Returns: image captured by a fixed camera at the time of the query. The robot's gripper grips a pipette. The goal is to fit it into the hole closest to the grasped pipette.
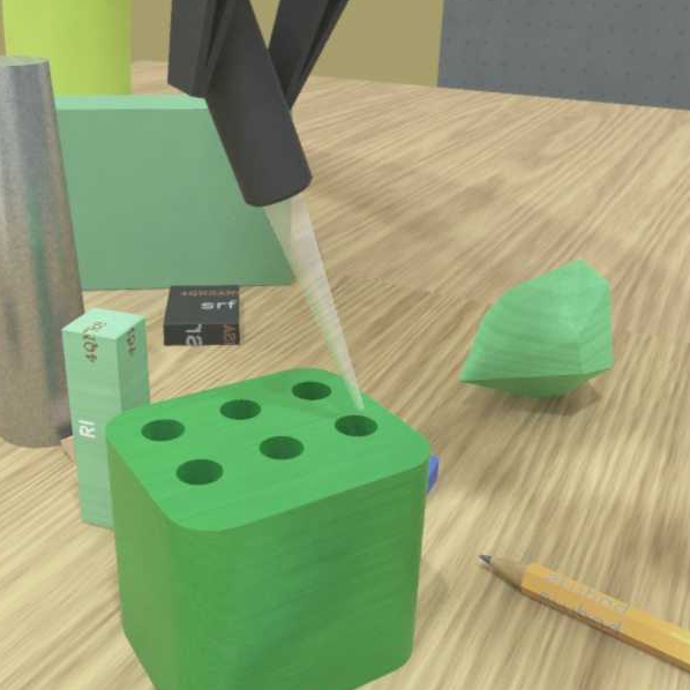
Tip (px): (360,408)
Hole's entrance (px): (355,425)
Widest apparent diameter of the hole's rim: 43 px
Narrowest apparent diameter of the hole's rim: 22 px
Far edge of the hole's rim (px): (356,415)
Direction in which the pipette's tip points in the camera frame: [0.34, 0.85, 0.40]
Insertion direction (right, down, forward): [-0.01, 0.91, 0.42]
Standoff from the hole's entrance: 5 mm
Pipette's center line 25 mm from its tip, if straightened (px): (365,306)
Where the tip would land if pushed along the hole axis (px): (359,427)
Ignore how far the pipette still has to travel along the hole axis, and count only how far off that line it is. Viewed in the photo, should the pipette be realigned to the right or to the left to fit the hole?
Left
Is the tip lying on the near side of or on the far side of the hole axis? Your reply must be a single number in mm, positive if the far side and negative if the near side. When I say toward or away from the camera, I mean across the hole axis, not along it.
-1
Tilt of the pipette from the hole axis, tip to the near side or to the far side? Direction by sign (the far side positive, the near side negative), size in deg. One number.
2
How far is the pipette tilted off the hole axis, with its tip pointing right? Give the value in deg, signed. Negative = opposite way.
20
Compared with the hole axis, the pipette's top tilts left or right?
Left
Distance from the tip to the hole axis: 1 mm
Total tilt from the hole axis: 20 degrees
